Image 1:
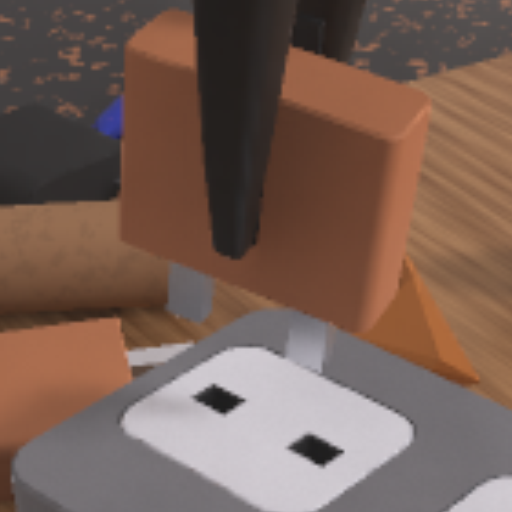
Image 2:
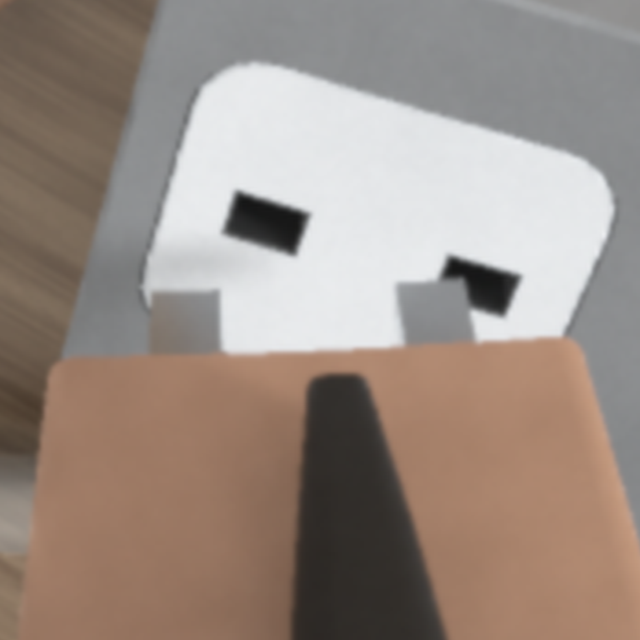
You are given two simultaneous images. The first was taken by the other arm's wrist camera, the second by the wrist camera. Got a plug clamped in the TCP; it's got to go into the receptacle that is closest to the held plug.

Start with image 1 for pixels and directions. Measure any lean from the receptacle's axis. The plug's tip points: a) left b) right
a
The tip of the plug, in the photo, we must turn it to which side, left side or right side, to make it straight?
right
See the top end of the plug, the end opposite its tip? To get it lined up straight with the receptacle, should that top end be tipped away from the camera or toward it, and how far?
Away from the camera, 9 degrees.
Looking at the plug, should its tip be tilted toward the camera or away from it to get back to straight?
toward
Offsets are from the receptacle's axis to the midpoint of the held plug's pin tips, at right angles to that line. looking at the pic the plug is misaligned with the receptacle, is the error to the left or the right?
to the left
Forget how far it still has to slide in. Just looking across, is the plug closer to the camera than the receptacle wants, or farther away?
farther away
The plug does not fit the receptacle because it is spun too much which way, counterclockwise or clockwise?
counterclockwise
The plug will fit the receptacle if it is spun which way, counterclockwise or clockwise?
clockwise
